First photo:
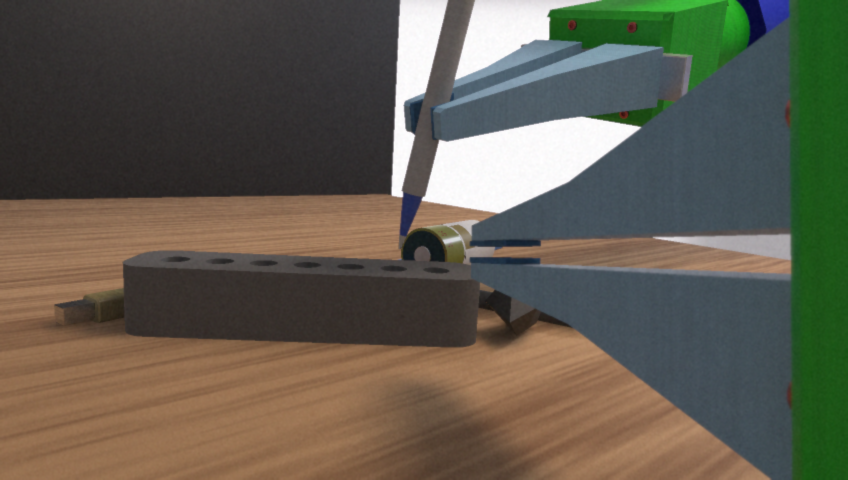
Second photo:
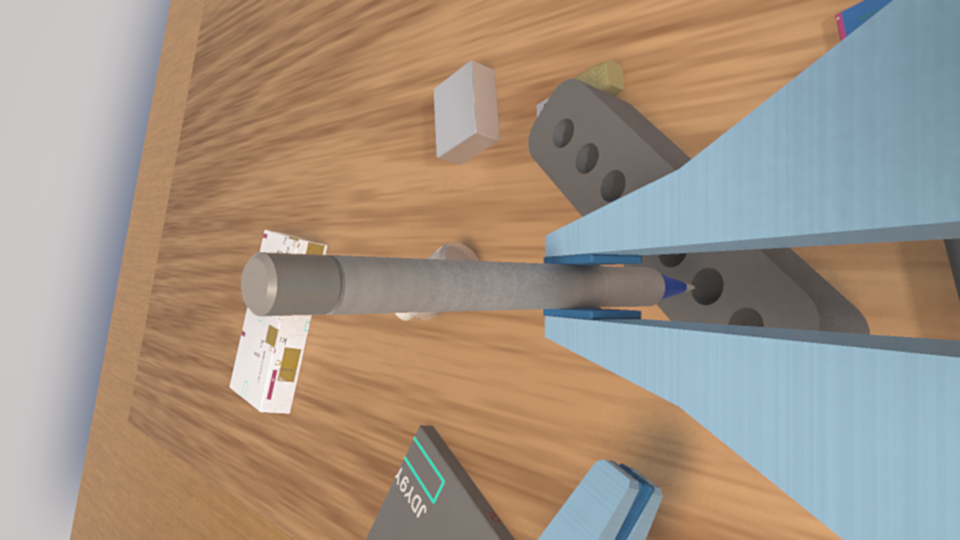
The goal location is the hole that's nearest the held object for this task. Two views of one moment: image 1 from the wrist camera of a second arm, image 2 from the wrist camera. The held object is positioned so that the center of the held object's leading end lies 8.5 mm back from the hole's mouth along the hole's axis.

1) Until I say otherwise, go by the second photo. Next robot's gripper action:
Tilt the held object's tail end 7 degrees up in the image and 9 degrees farther from the camera, pivoting on its leading end. Shift the held object 1.3 mm up in the image and 1.6 mm farther from the camera. Then guide it straight in.
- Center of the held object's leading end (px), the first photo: (399, 248)
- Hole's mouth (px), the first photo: (393, 268)
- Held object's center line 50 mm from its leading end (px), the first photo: (429, 130)
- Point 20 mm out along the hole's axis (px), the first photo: (395, 221)
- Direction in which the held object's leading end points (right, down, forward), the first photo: [-0.24, 0.95, 0.18]
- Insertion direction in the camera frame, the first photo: [-0.05, 0.99, 0.16]
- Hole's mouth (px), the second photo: (707, 286)
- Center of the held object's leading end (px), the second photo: (692, 287)
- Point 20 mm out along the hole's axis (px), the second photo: (664, 275)
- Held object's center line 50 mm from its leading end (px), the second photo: (588, 286)
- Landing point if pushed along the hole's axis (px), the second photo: (710, 291)
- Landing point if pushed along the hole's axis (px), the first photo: (398, 268)
